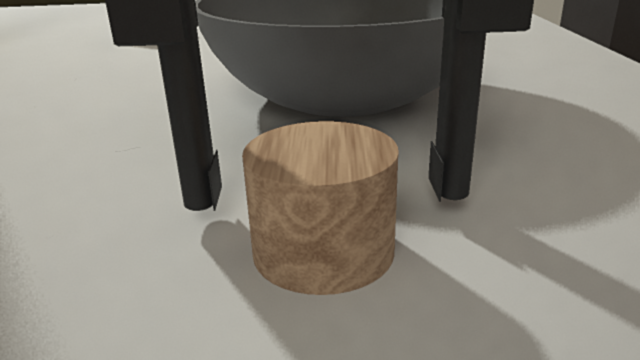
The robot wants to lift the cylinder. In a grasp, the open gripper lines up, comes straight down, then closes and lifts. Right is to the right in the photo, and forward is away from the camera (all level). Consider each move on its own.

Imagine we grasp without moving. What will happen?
It slips out as the fingers close.

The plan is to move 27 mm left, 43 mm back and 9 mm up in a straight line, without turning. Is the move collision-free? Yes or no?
No

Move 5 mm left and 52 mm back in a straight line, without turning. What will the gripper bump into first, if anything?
Nothing

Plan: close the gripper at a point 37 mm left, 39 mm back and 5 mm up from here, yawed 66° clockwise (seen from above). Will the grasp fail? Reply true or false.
true

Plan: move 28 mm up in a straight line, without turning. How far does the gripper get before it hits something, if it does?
All the way

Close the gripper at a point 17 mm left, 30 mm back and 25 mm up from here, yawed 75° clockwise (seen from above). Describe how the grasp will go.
It's held firmly, and lifts cleanly.

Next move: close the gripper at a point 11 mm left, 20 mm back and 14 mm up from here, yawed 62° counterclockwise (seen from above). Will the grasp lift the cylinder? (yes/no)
yes

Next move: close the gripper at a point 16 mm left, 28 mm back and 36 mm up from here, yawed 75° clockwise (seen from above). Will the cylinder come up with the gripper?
No

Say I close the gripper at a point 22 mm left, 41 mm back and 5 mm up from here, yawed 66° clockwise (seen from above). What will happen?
It slips out as the fingers close.

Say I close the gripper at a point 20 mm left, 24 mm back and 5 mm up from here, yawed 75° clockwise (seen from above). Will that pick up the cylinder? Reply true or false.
true
